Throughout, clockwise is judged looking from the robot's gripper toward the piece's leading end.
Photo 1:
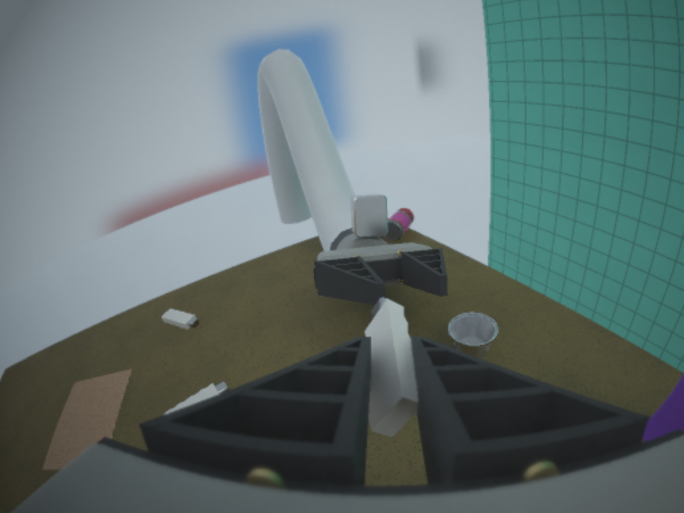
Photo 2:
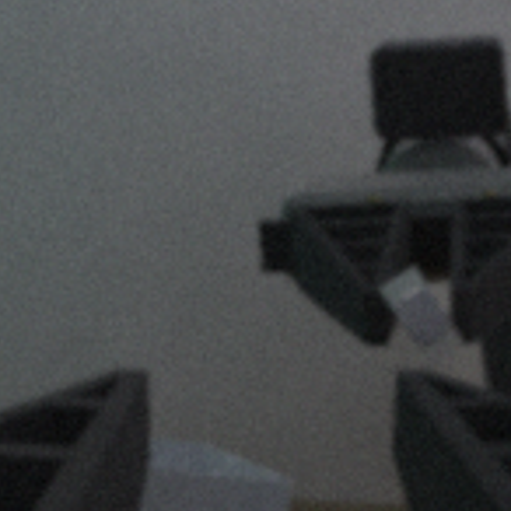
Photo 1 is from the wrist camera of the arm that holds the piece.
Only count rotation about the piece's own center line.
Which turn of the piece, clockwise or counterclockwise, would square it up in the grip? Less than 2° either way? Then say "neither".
Counterclockwise
